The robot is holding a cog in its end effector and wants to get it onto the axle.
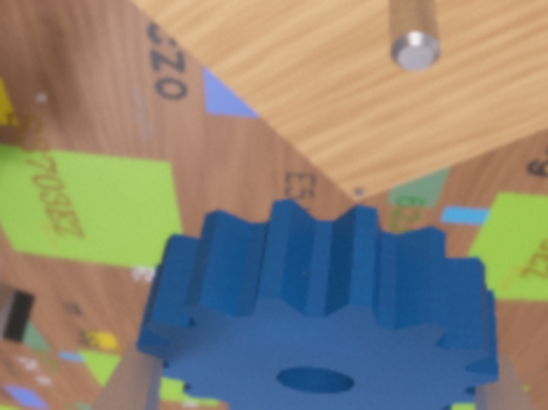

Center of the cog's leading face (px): [323, 299]
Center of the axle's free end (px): [415, 57]
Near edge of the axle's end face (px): [416, 44]
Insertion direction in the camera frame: [0.04, -0.76, 0.65]
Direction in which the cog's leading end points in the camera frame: [0.08, -0.75, 0.65]
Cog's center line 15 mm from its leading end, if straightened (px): [318, 379]
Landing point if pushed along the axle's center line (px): [338, 52]
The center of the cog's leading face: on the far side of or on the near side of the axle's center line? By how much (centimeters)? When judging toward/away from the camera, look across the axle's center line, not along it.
Near side, 0.19 cm
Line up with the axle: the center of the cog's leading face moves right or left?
Right
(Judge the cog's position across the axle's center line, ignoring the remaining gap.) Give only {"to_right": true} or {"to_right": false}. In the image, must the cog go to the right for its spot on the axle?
{"to_right": true}
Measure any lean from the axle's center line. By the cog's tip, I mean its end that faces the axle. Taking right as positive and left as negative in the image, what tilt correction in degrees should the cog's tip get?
-2°
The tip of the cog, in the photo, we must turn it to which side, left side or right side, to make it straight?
left
